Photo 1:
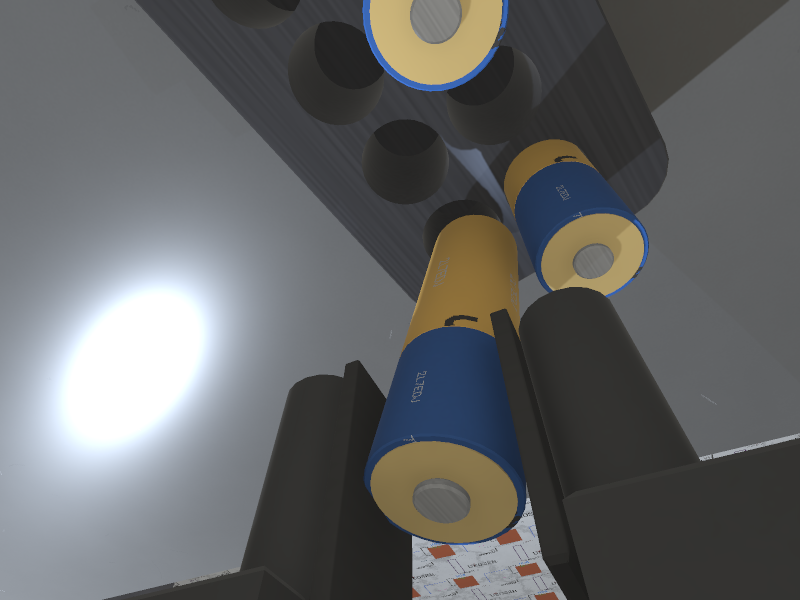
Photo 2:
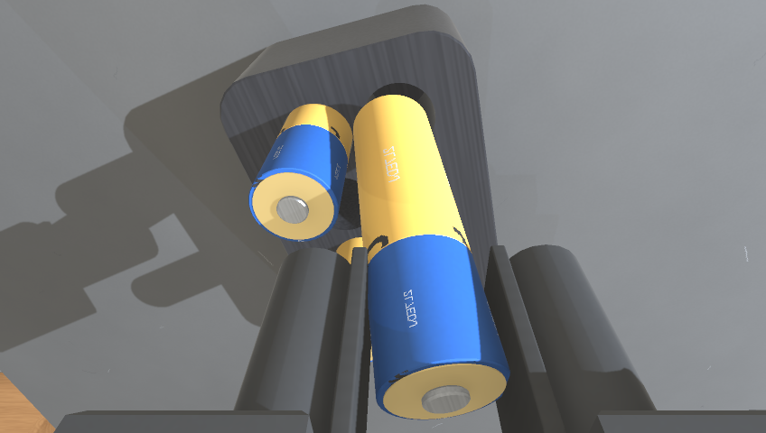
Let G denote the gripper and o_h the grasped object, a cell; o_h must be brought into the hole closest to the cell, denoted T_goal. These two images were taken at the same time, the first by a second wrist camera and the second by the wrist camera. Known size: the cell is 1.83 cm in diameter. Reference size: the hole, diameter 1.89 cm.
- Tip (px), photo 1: (475, 253)
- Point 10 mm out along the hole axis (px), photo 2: (399, 135)
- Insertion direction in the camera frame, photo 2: [0.02, -0.59, 0.81]
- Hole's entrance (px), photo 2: (398, 119)
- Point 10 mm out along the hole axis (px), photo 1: (466, 258)
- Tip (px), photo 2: (390, 128)
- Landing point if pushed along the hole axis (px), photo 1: (471, 236)
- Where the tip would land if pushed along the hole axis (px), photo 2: (391, 116)
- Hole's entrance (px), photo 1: (462, 236)
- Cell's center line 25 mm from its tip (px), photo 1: (467, 310)
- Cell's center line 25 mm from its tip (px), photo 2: (404, 196)
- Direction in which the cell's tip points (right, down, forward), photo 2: [-0.10, -0.70, 0.71]

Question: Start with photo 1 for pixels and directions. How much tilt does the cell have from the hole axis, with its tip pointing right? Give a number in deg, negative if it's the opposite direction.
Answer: +8

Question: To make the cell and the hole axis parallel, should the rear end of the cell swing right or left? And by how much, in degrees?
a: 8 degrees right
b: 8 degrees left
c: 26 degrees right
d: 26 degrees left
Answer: a

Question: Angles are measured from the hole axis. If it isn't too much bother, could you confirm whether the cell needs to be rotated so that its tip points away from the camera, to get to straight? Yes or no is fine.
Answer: No

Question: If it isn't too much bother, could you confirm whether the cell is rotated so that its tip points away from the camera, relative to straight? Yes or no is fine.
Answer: Yes

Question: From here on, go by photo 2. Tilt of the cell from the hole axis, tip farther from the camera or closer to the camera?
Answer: Closer
